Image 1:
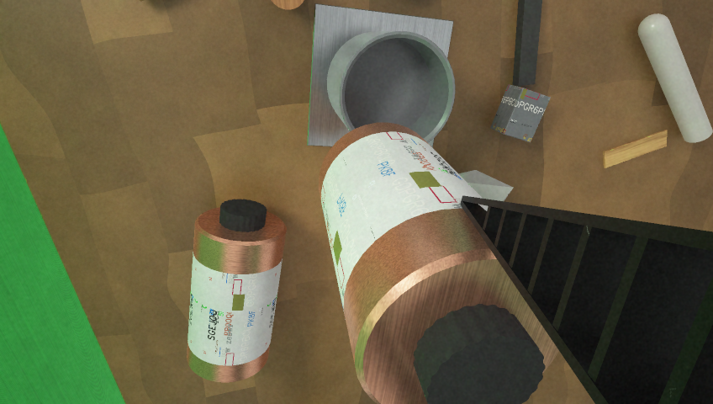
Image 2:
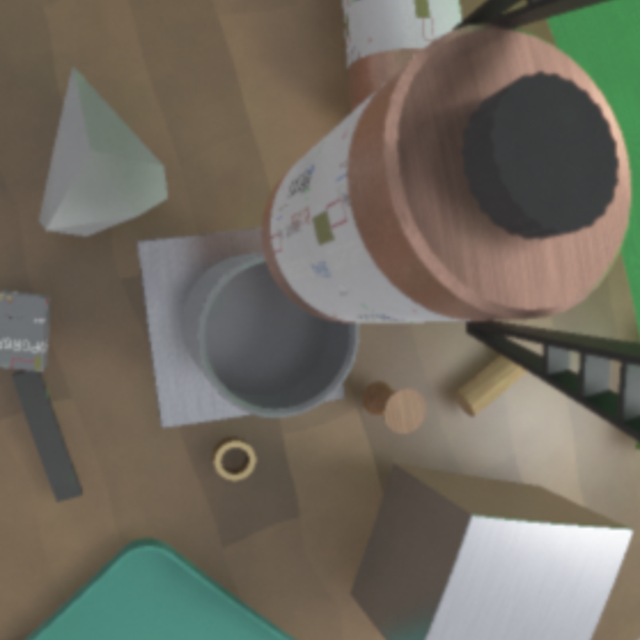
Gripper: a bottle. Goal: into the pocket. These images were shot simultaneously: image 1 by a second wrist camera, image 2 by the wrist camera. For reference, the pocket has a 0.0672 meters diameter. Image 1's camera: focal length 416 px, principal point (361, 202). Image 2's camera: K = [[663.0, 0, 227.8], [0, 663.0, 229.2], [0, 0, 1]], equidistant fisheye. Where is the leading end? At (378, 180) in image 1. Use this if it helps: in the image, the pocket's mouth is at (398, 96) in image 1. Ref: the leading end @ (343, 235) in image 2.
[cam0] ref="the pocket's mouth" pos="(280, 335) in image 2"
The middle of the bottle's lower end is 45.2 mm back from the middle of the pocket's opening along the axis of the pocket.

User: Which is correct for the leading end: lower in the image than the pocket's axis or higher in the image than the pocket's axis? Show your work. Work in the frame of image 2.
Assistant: Leading end at (343, 235), pocket at (280, 335)
Gap along the axis ≈ 45.2 mm
Pushed straight in, it lands at (310, 240)
Its miss has a component of 98.4 px up in the image
Scale that way ≈ 2.25 px/mm
Offset = 98.4 / 2.25 = 43.7 mm
=> Higher

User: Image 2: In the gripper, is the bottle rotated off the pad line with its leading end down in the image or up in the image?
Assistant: Down

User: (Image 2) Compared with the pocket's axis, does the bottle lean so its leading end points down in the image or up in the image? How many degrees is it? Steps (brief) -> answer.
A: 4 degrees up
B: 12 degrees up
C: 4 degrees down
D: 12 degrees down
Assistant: Leading end at (343, 235)
50 mm back along its center line: (395, 215)
If it were straight, that would be at (396, 228)
The difference has a component of 12.3 px up in the image
At about 3.21 px/mm, that's 12.3 / 3.21 = 3.8 mm
Its rear end leans asin(3.8 / 50) = 4° that way, so its leading end points down in the image
=> C

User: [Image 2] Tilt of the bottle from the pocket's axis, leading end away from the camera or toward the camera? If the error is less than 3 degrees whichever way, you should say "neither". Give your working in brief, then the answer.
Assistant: Leading end at (343, 235)
50 mm back along its center line: (395, 215)
If it were straight, that would be at (396, 228)
The difference has a component of 2.4 px toward the camera
At about 2.94 px/mm, that's 2.4 / 2.94 = 0.8 mm
Its rear end leans asin(0.8 / 50) = 1° that way, so its leading end points away from the camera
=> neither

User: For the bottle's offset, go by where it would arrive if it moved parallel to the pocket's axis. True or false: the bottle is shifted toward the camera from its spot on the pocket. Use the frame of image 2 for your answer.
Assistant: False

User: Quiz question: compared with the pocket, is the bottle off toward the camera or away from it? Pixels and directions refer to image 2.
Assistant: Away from it
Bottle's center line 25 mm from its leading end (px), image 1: (388, 200)
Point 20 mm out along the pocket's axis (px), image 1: (408, 100)
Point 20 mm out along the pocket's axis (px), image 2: (292, 340)
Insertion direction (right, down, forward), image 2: [-0.16, 0.06, 0.99]
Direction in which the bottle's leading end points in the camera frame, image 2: [-0.16, 0.13, 0.98]
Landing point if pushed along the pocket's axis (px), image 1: (362, 157)

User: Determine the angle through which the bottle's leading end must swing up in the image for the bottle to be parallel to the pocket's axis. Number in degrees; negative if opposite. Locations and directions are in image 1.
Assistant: -4

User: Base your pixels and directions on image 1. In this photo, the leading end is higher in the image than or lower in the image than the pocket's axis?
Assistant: Lower

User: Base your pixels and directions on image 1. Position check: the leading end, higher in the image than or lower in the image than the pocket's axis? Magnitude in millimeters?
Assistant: 38.2 mm lower
